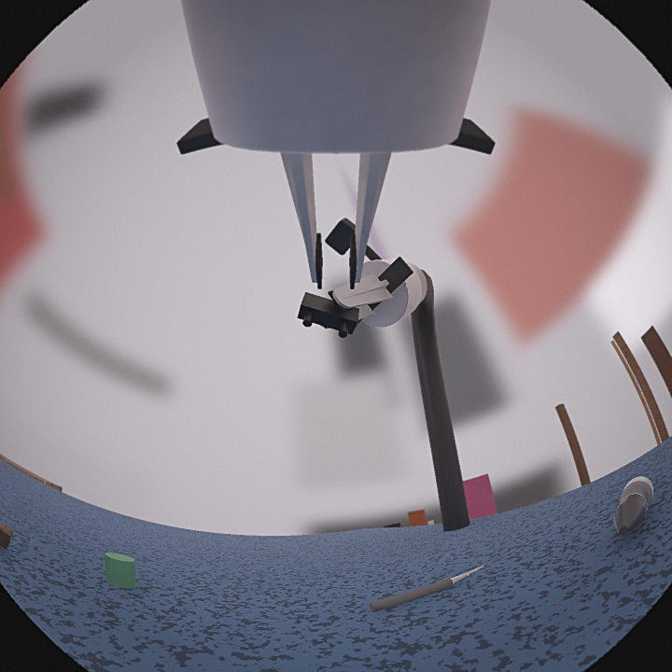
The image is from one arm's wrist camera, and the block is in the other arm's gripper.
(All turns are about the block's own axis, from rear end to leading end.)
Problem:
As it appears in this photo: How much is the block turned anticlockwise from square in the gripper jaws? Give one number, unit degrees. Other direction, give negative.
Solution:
18
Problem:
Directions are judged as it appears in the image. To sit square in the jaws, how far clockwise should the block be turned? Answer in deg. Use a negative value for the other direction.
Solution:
18
